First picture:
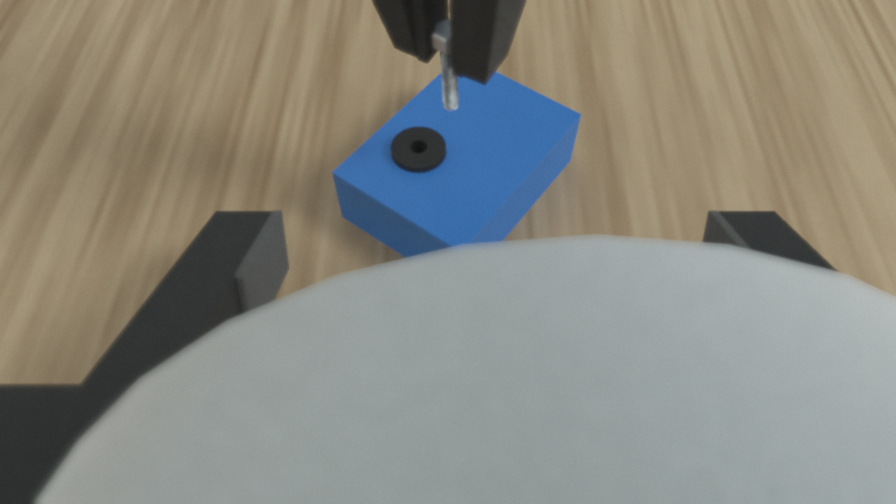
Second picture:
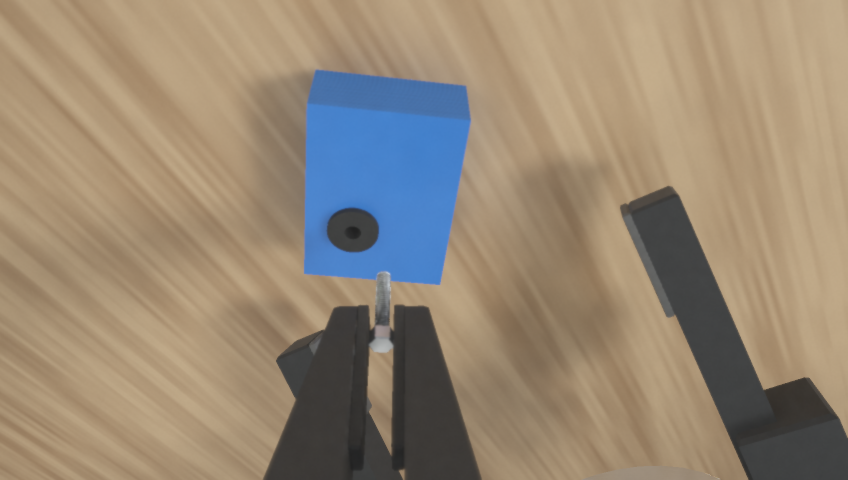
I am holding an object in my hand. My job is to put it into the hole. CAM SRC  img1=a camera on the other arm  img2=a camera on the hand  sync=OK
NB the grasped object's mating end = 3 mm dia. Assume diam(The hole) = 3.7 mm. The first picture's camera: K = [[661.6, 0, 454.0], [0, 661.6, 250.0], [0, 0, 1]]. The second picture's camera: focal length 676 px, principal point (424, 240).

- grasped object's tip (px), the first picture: (450, 105)
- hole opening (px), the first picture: (418, 146)
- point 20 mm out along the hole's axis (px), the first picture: (414, 73)
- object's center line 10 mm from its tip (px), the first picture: (449, 66)
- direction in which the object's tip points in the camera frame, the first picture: [0.02, 0.49, 0.87]
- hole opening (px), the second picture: (352, 232)
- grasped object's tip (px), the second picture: (383, 275)
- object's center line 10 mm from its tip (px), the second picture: (382, 312)
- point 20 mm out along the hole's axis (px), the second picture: (346, 294)
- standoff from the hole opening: 15 mm
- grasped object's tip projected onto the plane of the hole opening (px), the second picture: (385, 230)
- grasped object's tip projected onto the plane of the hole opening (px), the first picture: (450, 158)

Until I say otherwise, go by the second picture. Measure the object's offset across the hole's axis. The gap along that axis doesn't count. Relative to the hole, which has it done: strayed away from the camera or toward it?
toward

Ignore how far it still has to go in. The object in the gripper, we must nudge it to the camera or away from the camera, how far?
Away from the camera, 1 mm.

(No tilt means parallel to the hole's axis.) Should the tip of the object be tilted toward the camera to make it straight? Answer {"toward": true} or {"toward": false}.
{"toward": false}

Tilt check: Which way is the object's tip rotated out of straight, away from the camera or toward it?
The tip is rotated 4° toward the camera.

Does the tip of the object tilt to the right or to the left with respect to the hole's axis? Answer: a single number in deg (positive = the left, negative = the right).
1

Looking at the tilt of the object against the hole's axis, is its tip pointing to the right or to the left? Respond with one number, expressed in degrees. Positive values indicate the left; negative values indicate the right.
1

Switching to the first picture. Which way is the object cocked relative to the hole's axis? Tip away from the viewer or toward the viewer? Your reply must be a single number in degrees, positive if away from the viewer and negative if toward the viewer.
4
